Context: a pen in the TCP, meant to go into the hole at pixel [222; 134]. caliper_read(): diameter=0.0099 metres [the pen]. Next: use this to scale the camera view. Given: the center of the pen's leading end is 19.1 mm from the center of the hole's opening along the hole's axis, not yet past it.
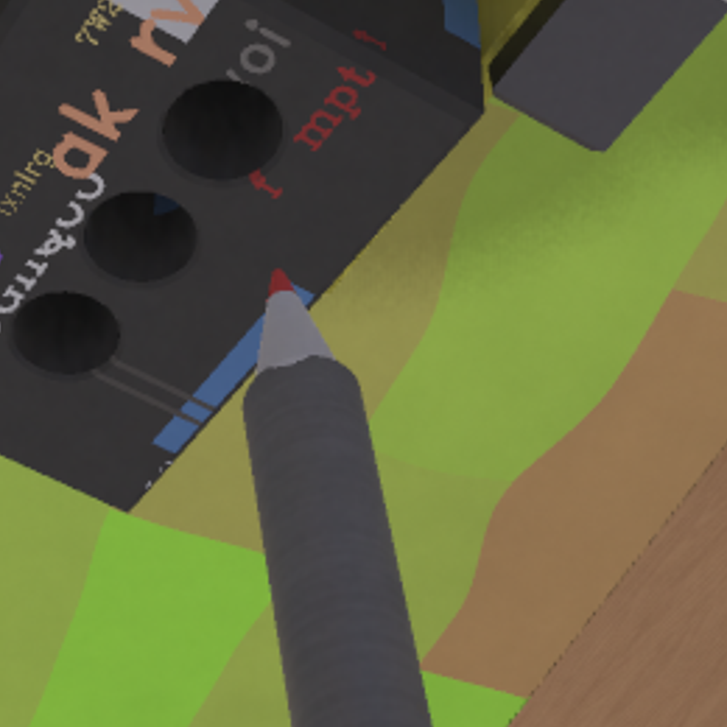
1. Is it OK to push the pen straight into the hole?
Not yet. Swing the pen's back end 7.1 degrees to the left and 3.1 degrees away from the viewer, pivoting on its leading end. Move the pen 5.5 mm to the left and 0.8 mm toward the viewer. Then slide it straight in.
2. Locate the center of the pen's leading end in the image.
(277, 273)
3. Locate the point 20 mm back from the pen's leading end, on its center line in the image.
(304, 419)
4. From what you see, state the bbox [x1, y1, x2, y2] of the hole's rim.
[162, 83, 282, 183]
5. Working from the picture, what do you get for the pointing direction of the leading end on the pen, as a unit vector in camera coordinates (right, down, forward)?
[-0.01, -0.75, 0.66]
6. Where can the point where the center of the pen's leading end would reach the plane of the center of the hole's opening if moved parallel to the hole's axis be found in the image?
(281, 141)
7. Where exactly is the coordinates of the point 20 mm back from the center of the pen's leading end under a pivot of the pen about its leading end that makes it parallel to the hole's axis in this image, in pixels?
(274, 430)
